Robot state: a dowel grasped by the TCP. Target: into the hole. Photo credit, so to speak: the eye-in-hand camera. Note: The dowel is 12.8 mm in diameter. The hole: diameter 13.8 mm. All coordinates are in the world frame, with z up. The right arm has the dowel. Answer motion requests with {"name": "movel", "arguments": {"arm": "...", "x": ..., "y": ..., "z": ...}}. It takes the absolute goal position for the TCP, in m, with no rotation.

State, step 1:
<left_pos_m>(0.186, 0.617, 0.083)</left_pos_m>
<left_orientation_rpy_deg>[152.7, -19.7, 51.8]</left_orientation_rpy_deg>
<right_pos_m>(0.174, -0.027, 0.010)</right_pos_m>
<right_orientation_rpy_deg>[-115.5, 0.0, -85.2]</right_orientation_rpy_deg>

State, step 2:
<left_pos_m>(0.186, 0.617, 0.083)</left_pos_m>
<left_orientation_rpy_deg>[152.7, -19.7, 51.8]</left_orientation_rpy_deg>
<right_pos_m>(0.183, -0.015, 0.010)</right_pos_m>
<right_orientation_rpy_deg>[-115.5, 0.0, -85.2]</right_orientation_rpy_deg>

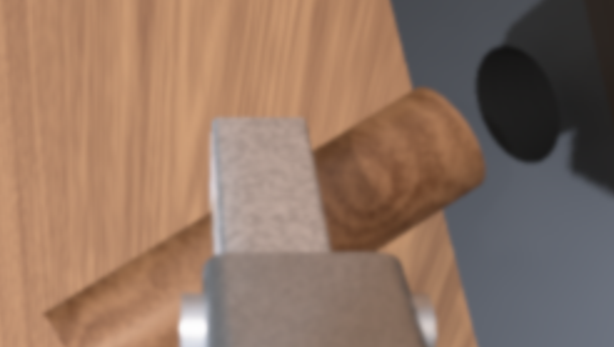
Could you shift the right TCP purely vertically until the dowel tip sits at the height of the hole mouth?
{"name": "movel", "arguments": {"arm": "right", "x": 0.183, "y": -0.015, "z": 0.001}}
